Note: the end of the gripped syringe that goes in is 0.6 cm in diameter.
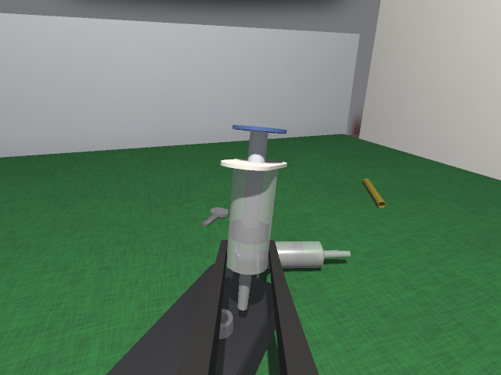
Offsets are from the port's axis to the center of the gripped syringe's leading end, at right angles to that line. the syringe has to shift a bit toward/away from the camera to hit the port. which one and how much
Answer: toward, 3.9 mm

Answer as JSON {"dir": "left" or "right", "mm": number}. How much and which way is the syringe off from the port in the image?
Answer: {"dir": "right", "mm": 10.2}

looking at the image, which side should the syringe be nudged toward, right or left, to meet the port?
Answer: left

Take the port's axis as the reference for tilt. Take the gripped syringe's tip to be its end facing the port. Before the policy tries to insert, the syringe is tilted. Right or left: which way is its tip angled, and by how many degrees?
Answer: Left, 6 degrees

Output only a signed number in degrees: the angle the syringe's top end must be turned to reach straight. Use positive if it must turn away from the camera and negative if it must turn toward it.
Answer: -11
